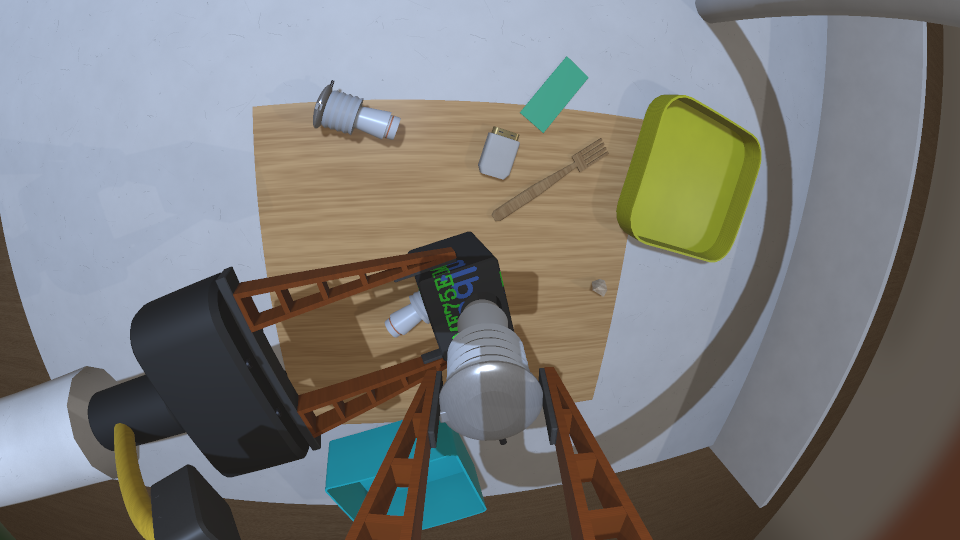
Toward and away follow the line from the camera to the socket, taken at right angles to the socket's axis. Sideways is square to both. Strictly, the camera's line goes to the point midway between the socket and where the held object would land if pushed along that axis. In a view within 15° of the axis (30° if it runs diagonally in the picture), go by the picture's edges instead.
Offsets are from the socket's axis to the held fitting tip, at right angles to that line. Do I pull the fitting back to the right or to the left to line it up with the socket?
right
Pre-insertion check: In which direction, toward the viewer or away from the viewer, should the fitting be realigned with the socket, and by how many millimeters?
Away from the viewer, 2.4 mm
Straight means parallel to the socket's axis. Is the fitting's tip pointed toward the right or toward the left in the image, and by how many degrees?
Toward the right, 12.0°
